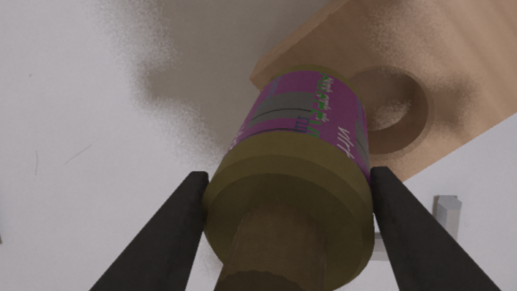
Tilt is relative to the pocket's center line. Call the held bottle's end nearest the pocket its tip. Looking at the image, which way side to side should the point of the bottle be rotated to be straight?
Left

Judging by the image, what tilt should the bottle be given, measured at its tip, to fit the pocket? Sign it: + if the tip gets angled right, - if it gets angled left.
-6°

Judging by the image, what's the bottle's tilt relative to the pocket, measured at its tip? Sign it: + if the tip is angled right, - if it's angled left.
6°

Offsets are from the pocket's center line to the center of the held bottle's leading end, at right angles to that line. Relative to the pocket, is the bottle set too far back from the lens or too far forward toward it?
Too far forward toward the lens, 12.1 mm.

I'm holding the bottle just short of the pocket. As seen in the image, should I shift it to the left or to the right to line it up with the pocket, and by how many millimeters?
To the right, 20.5 mm

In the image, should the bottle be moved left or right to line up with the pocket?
Right

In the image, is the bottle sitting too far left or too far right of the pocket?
Left
